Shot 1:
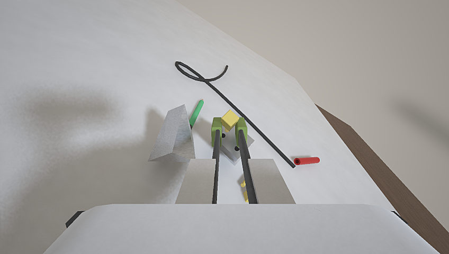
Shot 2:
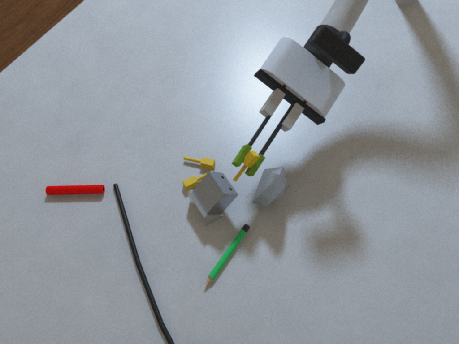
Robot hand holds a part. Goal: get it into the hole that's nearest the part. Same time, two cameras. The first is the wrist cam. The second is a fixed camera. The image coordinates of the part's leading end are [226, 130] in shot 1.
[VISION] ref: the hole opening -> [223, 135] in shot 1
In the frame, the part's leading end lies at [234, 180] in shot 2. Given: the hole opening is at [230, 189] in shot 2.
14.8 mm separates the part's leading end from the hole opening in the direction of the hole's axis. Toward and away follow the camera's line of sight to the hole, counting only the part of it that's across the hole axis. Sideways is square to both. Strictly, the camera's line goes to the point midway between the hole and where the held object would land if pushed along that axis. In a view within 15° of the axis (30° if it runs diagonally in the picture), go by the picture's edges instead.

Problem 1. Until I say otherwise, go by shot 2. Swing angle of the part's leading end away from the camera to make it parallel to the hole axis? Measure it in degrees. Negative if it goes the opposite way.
+1
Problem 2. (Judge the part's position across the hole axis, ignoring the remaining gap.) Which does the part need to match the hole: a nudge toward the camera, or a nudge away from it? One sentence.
It needs a nudge away from the camera.
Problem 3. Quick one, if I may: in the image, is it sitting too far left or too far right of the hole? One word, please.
left
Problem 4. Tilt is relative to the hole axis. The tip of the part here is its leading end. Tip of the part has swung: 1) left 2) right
2
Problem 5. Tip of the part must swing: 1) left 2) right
1
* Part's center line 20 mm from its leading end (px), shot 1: [228, 125]
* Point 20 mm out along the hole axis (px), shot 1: [222, 131]
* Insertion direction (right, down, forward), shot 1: [0.00, 0.28, 0.96]
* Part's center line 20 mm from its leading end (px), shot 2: [243, 168]
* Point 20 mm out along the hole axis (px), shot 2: [239, 178]
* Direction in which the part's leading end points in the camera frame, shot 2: [-0.55, 0.74, 0.39]
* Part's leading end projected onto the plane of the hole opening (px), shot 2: [227, 188]
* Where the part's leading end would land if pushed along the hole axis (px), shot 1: [226, 133]
